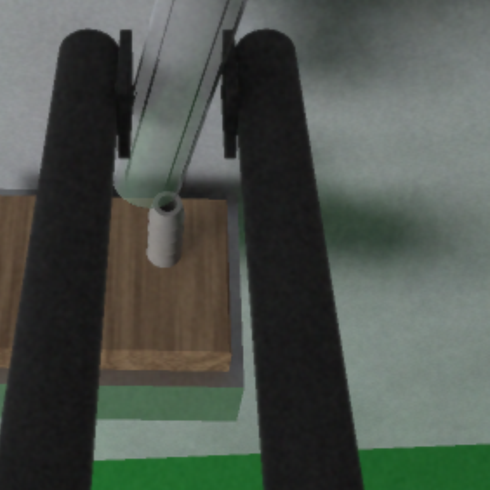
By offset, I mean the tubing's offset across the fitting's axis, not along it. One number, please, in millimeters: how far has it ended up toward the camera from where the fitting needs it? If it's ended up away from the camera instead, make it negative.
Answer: +6 mm

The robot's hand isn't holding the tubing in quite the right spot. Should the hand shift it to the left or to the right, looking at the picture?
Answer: It should shift it to the right.

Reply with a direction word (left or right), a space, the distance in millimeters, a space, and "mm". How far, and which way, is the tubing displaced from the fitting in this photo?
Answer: left 4 mm

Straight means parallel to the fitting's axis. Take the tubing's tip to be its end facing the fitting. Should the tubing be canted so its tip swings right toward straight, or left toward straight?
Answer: Right
